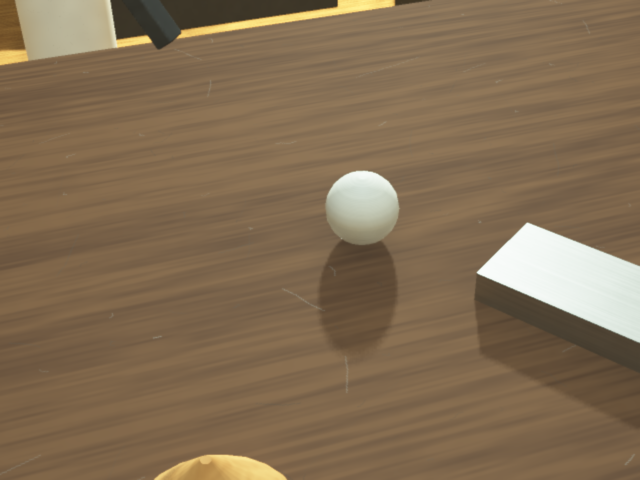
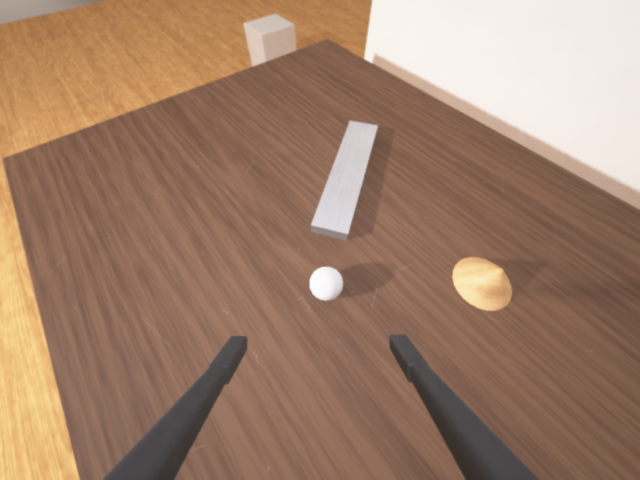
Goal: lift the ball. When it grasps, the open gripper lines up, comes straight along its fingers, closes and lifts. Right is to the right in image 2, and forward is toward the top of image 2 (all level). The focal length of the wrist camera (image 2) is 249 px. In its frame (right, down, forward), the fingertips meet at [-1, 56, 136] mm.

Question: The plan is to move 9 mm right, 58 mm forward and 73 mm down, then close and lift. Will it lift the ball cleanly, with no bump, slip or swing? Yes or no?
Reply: No
